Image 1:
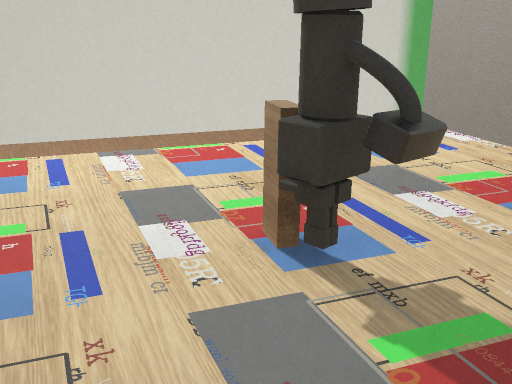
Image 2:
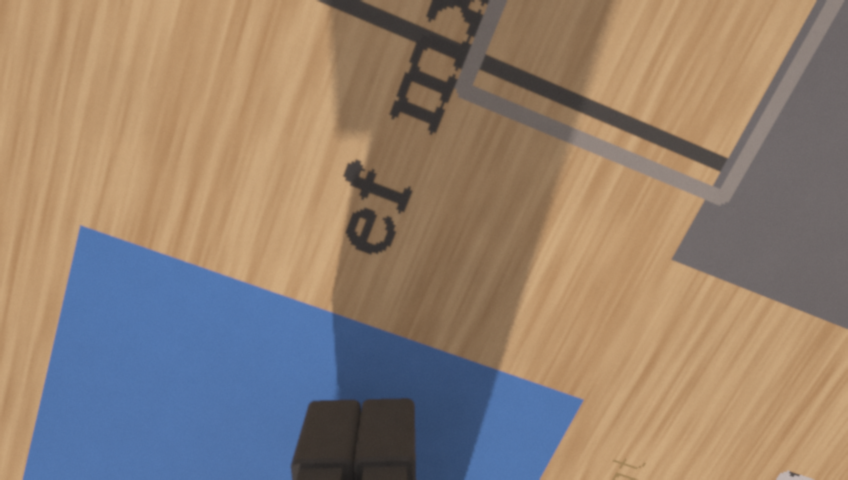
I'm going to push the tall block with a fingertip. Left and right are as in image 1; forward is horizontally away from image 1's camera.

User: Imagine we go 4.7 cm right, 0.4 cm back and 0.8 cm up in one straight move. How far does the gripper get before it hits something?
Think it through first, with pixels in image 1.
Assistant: Path of the gripper's tip: (320, 242) to (379, 236)
Height above the table: 1.1 cm to 1.9 cm
Nothing is in the way.
Answer: All the way
